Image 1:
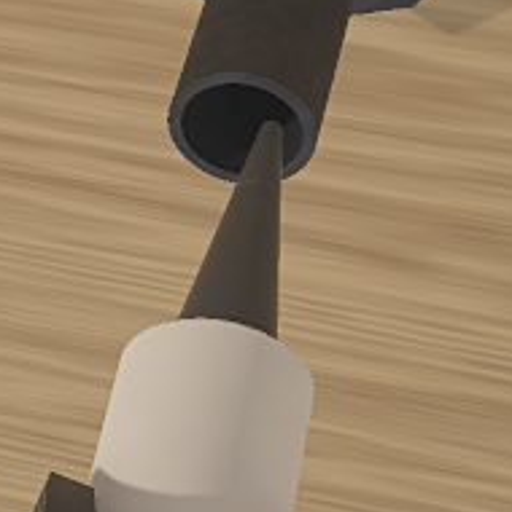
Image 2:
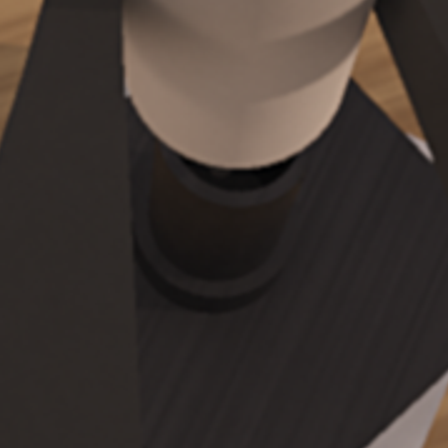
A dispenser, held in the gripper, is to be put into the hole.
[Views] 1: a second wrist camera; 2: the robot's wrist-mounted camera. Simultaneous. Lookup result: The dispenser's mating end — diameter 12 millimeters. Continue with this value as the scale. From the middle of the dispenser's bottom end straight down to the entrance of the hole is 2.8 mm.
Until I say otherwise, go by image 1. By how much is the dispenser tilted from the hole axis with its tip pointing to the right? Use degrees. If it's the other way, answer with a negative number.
-2.3

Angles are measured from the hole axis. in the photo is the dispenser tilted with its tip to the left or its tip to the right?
left

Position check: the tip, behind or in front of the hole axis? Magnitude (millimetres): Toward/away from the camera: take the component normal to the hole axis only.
in front, 4.5 mm

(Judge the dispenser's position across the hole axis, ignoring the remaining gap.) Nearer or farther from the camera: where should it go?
farther

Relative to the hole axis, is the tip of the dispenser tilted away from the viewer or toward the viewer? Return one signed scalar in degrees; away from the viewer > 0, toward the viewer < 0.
1.4
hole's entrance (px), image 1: (241, 131)
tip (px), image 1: (271, 128)
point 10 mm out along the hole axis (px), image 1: (222, 195)
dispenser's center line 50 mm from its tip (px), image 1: (187, 507)
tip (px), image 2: (220, 165)
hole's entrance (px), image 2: (236, 128)
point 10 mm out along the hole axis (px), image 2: (244, 98)
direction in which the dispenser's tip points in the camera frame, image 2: [0.03, 0.40, 0.91]
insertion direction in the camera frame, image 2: [0.00, 0.43, 0.90]
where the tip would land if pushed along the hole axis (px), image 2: (218, 173)
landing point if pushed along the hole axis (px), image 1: (276, 110)

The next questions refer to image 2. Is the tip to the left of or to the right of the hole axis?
left
